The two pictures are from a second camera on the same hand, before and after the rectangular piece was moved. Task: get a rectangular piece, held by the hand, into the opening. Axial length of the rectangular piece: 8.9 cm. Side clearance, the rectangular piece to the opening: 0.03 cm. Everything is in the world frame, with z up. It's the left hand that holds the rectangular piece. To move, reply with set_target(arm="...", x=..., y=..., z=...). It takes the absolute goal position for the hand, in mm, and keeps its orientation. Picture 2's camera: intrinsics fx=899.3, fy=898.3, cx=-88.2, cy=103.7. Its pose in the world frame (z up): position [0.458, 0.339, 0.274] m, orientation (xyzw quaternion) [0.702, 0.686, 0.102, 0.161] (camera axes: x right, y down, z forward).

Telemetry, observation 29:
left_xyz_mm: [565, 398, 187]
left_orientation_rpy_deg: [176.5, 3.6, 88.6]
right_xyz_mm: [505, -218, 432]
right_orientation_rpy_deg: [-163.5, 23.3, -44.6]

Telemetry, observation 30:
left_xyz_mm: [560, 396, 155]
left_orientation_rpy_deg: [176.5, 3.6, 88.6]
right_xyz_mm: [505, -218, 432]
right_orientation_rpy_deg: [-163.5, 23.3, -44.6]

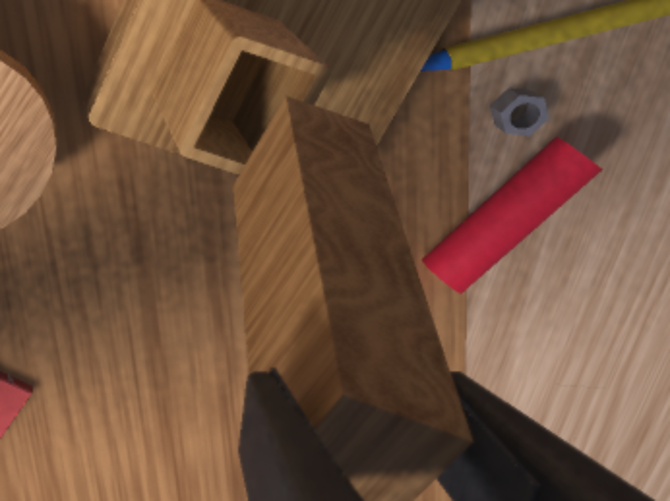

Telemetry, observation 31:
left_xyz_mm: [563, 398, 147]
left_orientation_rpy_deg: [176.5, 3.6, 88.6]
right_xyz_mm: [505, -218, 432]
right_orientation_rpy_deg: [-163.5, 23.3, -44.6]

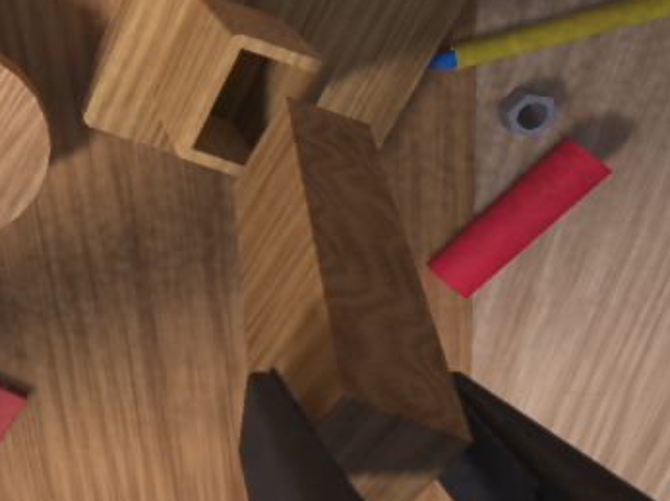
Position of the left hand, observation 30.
[560, 396, 155]
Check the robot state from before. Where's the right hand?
[505, -218, 432]
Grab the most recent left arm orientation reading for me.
[176.5, 3.6, 88.6]
